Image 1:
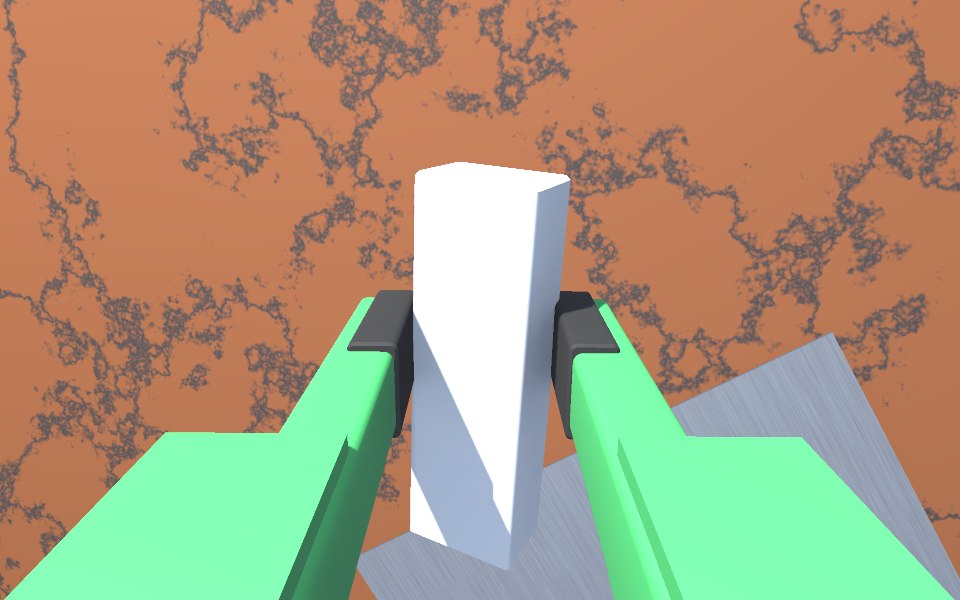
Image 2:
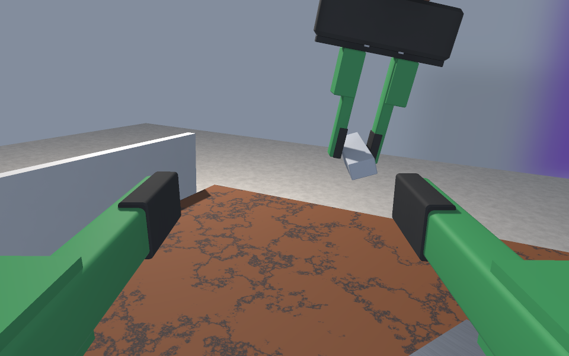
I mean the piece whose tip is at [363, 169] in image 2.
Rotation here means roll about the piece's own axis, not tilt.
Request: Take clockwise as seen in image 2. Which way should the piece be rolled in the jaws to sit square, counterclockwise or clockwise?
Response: Clockwise
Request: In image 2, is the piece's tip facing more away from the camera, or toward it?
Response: Toward
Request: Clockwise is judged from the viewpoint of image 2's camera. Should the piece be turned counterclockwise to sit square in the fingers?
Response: No
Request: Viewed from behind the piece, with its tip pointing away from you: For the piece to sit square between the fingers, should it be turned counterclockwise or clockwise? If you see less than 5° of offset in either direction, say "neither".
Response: Counterclockwise
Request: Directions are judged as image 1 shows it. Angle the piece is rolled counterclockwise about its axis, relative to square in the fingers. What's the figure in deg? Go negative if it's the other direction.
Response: -27
